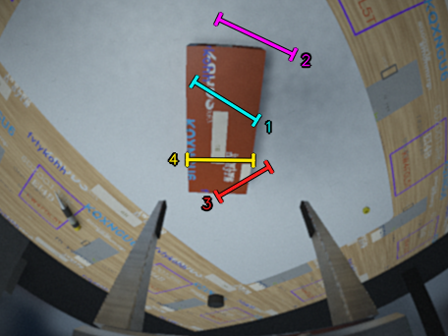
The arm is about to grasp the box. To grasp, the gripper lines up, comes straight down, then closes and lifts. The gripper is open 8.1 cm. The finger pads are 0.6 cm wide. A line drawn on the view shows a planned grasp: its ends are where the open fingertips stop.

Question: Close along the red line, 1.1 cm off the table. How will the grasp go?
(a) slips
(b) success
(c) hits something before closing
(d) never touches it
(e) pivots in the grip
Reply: a
